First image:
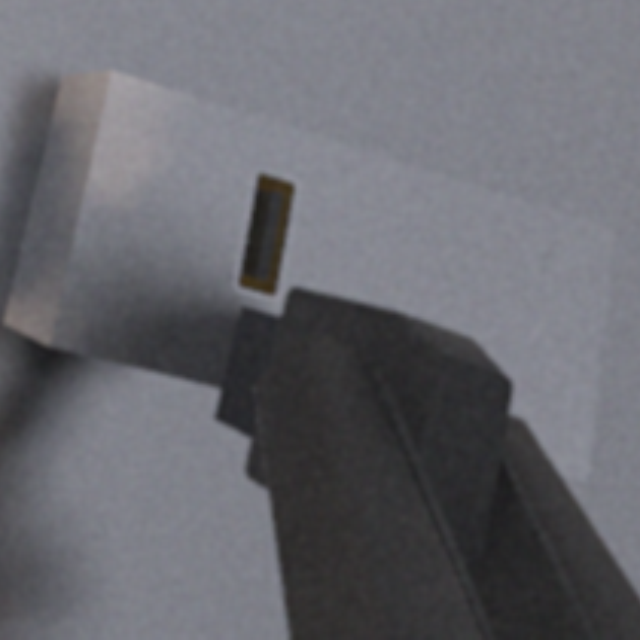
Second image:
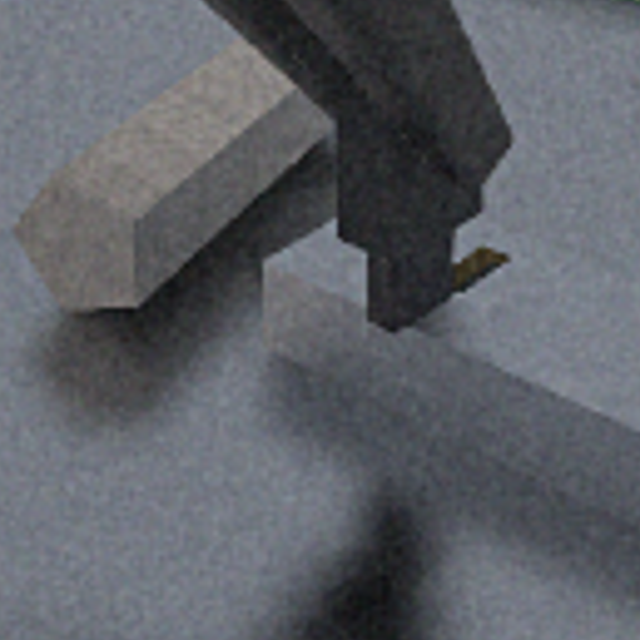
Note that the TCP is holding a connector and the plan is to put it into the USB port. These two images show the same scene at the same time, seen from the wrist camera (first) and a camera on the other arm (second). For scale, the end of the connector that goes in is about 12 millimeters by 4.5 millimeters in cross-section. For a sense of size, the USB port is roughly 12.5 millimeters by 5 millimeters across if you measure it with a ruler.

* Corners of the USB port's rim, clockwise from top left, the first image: (257, 171), (296, 183), (276, 298), (236, 287)
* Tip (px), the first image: (245, 367)
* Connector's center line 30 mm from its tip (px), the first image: (425, 440)
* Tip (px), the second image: (411, 310)
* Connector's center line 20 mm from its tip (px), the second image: (412, 167)
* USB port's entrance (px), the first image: (266, 234)
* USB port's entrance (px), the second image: (472, 269)
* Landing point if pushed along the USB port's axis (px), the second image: (411, 312)
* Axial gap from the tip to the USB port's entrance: 0.4 mm
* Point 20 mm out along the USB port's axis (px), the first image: (388, 254)
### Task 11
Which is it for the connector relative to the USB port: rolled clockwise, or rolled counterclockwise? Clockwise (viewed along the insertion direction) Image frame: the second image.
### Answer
Clockwise
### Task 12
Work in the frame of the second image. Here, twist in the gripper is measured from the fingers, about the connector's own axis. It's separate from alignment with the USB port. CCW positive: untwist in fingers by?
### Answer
-3°
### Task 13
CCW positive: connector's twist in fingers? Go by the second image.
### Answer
+3°
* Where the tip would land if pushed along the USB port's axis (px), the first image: (243, 366)
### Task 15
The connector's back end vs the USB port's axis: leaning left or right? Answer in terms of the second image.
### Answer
Left
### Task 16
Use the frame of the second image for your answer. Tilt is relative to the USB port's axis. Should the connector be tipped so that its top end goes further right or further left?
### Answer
right
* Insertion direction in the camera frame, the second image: [-0.05, 0.83, 0.55]
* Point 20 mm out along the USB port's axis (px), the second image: (485, 134)
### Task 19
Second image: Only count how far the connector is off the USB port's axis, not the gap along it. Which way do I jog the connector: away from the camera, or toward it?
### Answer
away
